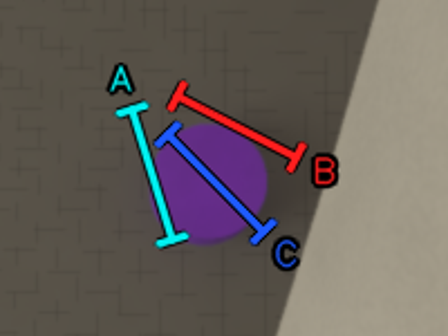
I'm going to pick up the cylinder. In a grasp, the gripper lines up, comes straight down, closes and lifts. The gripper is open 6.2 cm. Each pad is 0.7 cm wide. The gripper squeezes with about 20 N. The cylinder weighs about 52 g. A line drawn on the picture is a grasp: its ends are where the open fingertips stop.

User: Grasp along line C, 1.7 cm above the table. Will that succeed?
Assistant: Yes.
